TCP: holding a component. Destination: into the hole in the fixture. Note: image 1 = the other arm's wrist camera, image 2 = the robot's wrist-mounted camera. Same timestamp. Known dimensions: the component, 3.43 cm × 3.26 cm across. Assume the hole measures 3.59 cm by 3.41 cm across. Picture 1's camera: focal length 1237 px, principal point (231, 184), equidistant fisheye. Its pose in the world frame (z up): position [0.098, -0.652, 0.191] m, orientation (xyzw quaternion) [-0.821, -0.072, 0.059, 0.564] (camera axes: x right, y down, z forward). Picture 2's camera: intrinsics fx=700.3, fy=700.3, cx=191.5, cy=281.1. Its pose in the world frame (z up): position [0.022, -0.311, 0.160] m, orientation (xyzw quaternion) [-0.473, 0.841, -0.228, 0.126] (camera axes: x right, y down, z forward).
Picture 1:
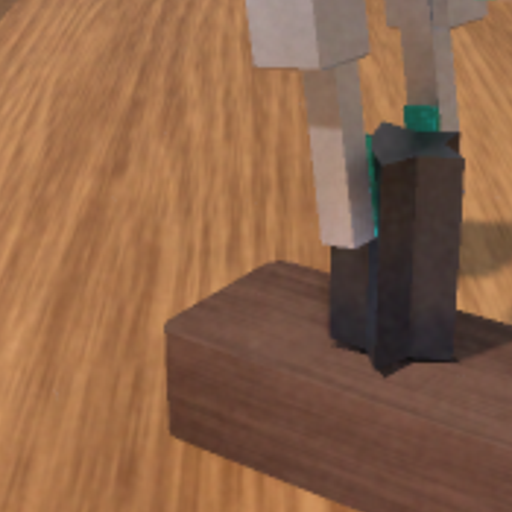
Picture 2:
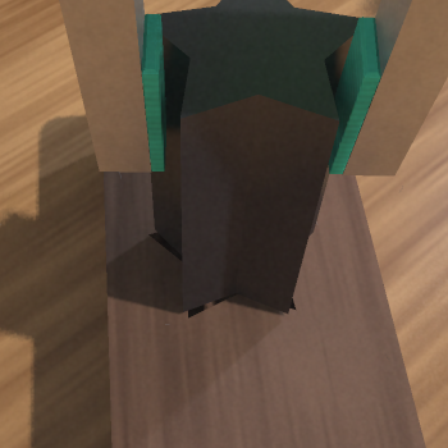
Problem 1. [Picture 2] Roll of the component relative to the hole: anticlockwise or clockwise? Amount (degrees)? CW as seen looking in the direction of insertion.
Clockwise, 6 degrees
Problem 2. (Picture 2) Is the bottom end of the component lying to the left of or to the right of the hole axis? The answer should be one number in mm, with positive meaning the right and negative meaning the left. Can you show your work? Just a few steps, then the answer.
Leading end at (234, 252), hole at (233, 251)
Gap along the axis ≈ 1.1 mm
Pushed straight in, it lands at (234, 255)
Its miss has a component of 1.1 px to the right
Scale that way ≈ 4.69 px/mm
Offset = 1.1 / 4.69 = 0.2 mm
Final answer: 0.2
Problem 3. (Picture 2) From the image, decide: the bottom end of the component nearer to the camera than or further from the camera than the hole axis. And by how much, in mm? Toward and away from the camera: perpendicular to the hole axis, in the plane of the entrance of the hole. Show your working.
Picture 2: leading end at (234, 252), hole at (233, 251)
Picture 1: leading end at (396, 339), hole at (399, 344)
Let g be the gap along the axis, d the offset away from picture 2's camera, and s the offset to the right in picture 2
s ≈ 0.2 mm
In picture 2 it looks -0.2 mm out along the axis: 0.54 g + 0.84 d = -0.2
In picture 1 it looks 1.2 mm out along the axis: 0.88 g - 0.31 d - 0.36 s = 1.2
Solving: g = 1.1 mm, d = -1.0 mm
Final answer: Nearer, 1.0 mm
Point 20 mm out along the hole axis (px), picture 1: (402, 276)
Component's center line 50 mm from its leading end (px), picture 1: (403, 163)
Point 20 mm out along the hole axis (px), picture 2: (239, 194)
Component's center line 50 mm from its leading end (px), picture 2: (253, 72)
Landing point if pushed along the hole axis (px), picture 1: (395, 343)
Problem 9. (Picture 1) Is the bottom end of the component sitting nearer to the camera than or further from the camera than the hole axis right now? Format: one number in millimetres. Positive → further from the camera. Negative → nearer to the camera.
0.5
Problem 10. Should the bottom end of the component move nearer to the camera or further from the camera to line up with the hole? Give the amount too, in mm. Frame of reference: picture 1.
Nearer, 0.5 mm
